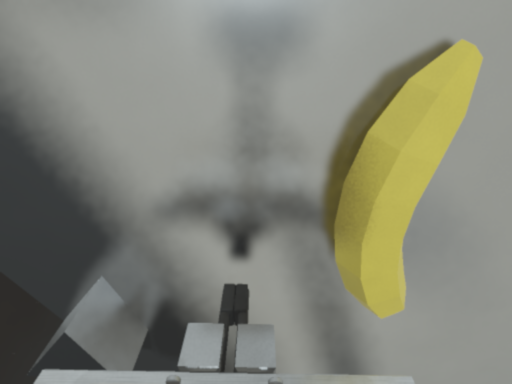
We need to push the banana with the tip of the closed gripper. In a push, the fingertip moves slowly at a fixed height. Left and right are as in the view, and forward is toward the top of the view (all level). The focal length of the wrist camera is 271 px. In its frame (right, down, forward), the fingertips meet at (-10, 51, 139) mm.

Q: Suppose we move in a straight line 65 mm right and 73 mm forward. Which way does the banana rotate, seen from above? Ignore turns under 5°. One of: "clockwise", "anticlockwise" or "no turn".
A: clockwise
